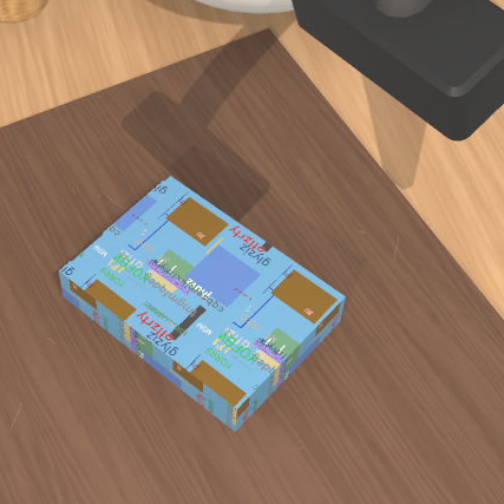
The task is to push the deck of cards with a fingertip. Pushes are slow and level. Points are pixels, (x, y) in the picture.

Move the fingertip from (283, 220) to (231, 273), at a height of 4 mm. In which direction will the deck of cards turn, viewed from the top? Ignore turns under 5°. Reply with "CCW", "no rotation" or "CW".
no rotation
